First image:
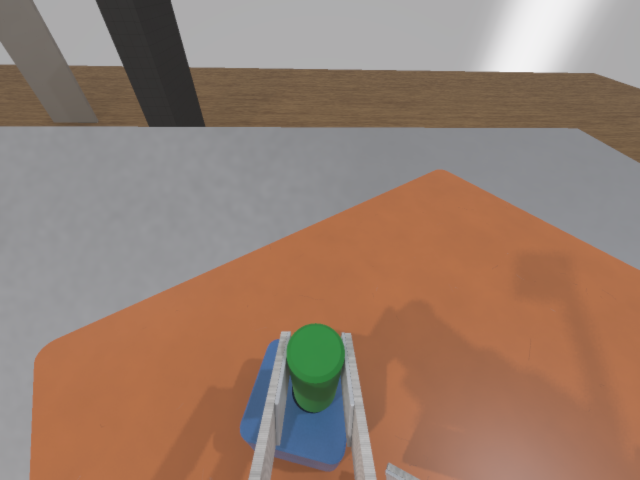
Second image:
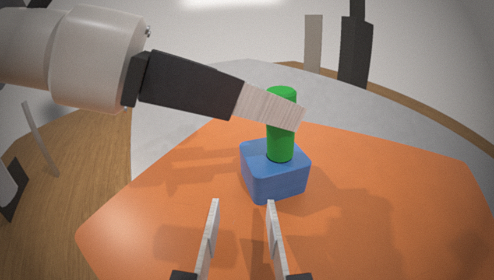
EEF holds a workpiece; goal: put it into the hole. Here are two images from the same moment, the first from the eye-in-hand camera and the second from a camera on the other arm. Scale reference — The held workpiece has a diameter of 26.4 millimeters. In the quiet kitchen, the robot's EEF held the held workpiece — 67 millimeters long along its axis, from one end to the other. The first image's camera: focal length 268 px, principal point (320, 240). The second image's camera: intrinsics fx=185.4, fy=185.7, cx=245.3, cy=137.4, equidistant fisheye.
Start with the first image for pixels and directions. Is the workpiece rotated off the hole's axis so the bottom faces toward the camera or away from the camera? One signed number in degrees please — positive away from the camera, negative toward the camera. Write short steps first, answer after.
Bottom at (314, 388)
50 mm back along its center line: (315, 362)
If it were straight, that would be at (315, 356)
The difference has a component of 5.8 px toward the camera
At about 2.06 px/mm, that's 5.8 / 2.06 = 2.8 mm
Its upper end leans asin(2.8 / 50) = 3° that way, so its bottom points away from the camera
Final answer: +3
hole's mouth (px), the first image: (312, 388)
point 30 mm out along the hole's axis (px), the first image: (313, 371)
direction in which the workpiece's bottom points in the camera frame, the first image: [-0.02, 0.67, 0.74]
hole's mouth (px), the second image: (279, 155)
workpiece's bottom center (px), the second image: (280, 155)
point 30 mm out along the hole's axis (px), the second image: (281, 128)
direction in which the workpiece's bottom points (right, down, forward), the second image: [0.09, 0.83, 0.55]
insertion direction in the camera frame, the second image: [0.04, 0.85, 0.53]
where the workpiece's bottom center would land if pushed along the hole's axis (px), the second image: (280, 155)
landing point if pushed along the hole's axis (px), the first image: (314, 388)
